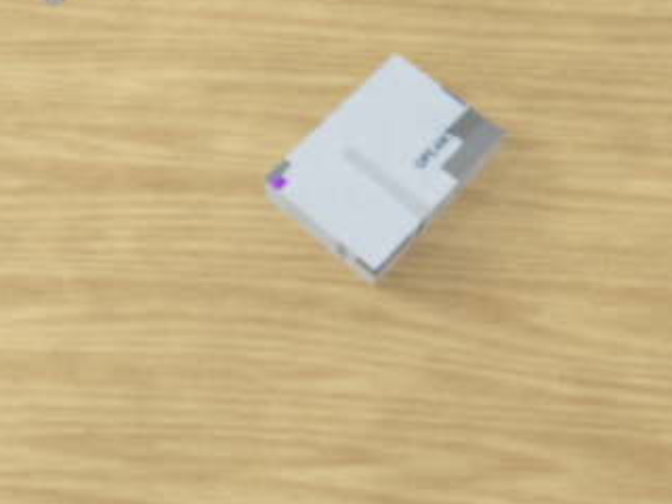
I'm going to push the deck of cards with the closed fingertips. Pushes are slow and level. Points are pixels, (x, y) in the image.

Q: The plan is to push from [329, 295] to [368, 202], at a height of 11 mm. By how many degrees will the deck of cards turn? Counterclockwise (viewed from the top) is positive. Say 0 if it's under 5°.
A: 0
